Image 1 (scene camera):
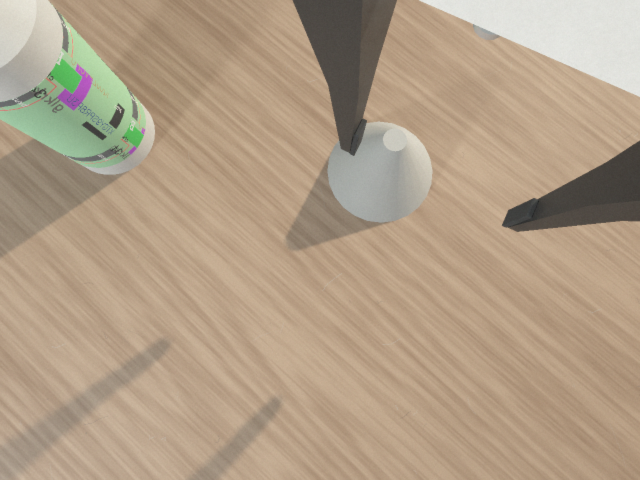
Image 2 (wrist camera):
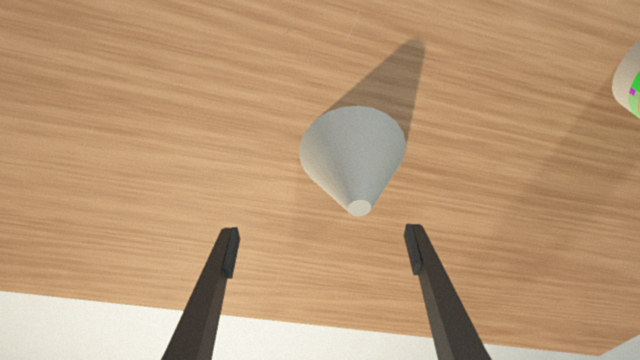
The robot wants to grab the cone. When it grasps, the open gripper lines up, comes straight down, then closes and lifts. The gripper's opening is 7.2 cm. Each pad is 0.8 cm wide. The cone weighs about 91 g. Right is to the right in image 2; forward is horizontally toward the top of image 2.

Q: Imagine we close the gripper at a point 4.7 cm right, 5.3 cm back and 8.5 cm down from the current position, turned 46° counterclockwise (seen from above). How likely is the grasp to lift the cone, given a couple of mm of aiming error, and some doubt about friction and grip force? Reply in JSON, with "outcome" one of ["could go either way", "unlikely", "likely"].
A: {"outcome": "unlikely"}
